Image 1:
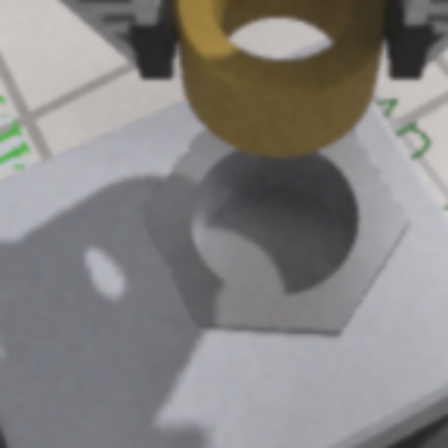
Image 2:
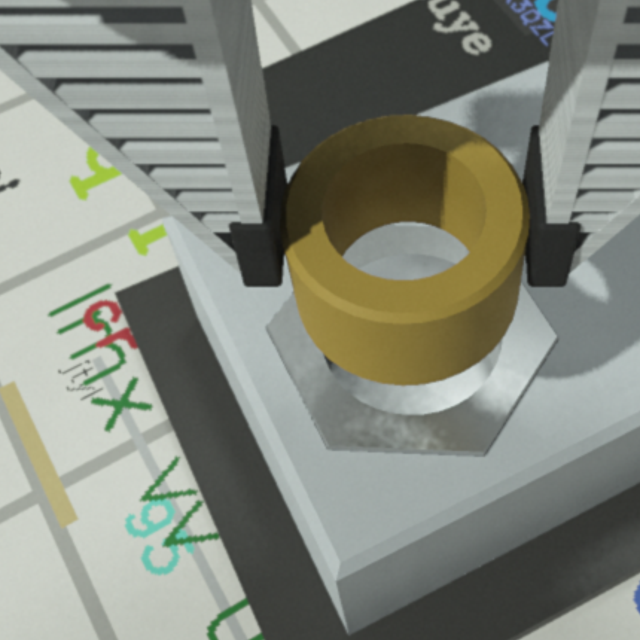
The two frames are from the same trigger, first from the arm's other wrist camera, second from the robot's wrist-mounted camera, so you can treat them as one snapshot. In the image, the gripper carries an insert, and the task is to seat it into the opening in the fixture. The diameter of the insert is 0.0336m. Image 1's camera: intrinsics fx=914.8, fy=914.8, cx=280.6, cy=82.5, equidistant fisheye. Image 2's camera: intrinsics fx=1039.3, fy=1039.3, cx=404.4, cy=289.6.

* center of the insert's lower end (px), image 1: [279, 70]
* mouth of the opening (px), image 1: [274, 215]
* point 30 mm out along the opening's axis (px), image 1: [275, 147]
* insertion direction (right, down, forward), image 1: [-0.01, 0.52, 0.85]
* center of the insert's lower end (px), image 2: [407, 283]
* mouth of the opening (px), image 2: [411, 330]
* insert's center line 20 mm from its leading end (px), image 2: [404, 208]
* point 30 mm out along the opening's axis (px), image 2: [411, 242]
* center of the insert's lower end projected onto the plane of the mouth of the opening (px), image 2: [408, 387]
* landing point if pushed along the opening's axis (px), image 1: [278, 164]
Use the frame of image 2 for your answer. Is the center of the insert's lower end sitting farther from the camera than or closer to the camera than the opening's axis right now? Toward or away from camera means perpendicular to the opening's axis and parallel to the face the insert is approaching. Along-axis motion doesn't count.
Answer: closer
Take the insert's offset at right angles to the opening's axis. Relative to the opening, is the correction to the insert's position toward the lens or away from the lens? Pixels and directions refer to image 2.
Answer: Away from the lens
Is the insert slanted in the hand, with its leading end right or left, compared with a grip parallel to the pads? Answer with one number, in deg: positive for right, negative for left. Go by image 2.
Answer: 1
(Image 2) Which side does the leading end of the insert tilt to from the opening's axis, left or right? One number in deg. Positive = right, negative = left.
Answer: 1
